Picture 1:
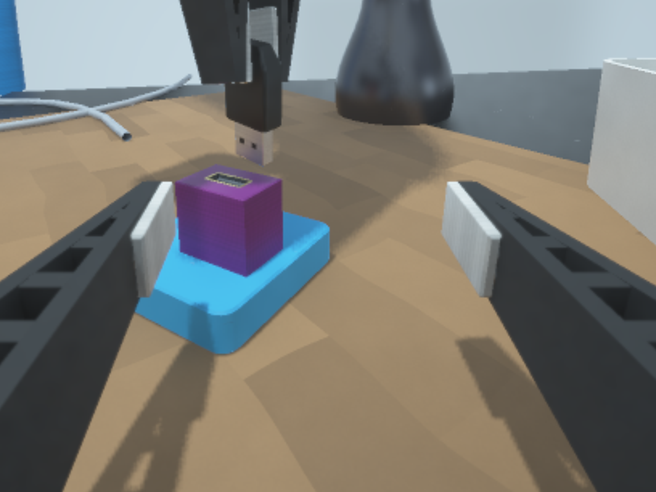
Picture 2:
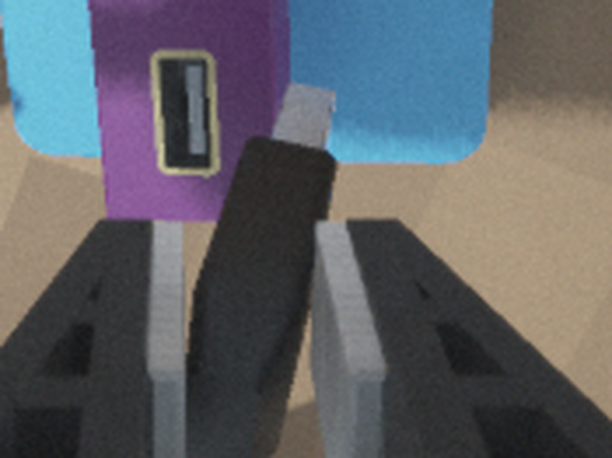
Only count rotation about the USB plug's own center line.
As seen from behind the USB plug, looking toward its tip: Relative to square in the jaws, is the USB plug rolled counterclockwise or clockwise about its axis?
clockwise
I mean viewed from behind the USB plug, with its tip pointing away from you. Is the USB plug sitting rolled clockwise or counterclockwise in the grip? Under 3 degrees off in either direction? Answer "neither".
clockwise
